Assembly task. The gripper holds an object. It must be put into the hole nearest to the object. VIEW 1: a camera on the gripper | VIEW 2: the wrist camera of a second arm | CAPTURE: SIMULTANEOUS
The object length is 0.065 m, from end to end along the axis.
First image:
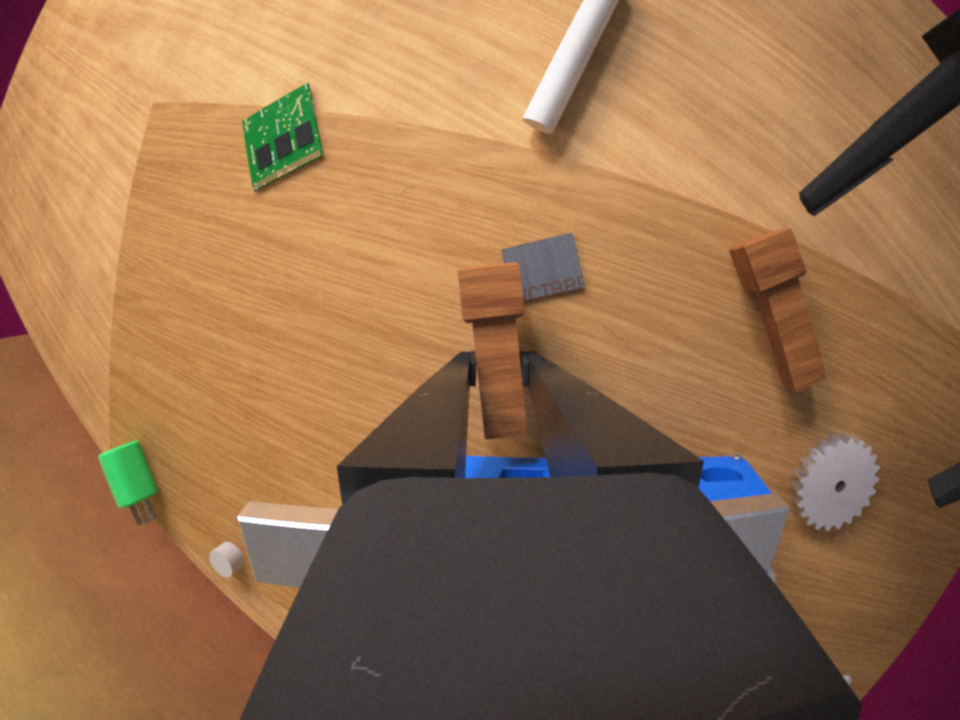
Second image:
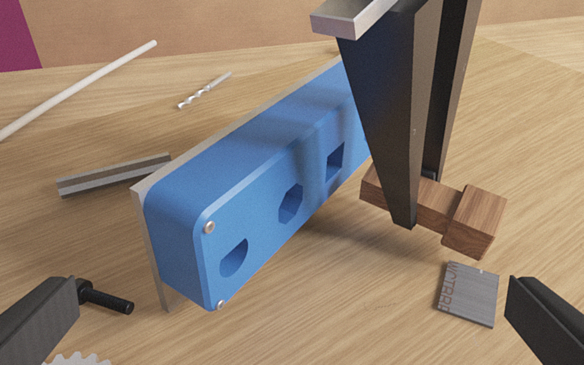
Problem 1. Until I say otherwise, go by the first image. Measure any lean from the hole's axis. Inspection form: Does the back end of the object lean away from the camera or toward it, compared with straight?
The back end leans 5° away from the camera.
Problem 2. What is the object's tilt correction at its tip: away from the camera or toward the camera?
The tip needs 5° away from the camera.
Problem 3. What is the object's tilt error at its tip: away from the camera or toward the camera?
The tip is off by 5° toward the camera.
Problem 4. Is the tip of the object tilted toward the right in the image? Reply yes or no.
yes
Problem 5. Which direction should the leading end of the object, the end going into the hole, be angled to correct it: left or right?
left
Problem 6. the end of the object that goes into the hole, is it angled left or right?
right
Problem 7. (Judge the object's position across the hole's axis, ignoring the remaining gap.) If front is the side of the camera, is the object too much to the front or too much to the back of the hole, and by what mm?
Too much to the back, 8.6 mm.
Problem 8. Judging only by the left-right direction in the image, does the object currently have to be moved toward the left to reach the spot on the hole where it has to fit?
No
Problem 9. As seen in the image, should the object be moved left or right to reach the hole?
Right
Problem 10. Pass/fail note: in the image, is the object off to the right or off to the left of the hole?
Off to the left
